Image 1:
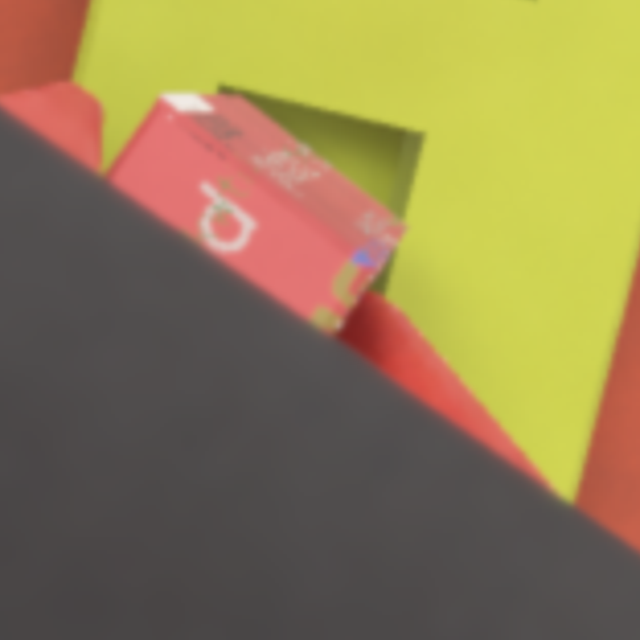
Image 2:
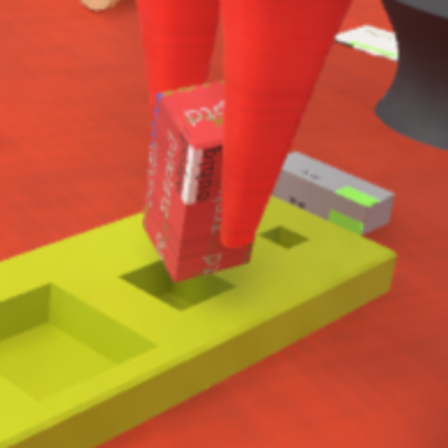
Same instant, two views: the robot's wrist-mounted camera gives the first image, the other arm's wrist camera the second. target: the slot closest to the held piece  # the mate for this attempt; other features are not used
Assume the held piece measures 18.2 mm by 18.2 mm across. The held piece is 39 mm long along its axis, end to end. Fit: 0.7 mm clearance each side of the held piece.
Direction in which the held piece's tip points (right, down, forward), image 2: [-0.07, 0.67, 0.74]
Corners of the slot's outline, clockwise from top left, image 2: (117, 276), (174, 254), (237, 286), (180, 311)
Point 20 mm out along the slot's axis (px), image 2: (188, 202)
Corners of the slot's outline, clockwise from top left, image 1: (218, 83), (426, 132), (375, 335), (169, 286)
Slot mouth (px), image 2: (177, 281)
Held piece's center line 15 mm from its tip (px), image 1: (237, 262)
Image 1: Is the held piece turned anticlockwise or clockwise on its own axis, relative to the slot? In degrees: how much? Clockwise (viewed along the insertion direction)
Clockwise, 22 degrees
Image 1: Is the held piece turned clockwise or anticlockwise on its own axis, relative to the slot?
Clockwise
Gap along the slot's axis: 0.010 m
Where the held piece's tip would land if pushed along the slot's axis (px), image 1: (260, 202)
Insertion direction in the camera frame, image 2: [-0.10, 0.87, 0.47]
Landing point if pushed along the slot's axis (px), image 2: (189, 287)
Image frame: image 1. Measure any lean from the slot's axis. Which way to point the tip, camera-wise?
Toward the camera.
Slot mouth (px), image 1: (297, 209)
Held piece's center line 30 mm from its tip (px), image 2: (210, 145)
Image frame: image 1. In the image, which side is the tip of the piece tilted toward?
Right
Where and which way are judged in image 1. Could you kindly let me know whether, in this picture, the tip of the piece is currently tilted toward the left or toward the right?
The tip is tilted toward the right.
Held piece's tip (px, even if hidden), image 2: (195, 246)
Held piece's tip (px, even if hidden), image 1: (262, 247)
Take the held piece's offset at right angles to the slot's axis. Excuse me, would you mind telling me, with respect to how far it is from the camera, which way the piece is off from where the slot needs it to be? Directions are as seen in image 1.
Too near the camera
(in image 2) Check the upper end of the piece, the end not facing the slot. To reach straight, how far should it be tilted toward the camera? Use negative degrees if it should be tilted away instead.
-20°
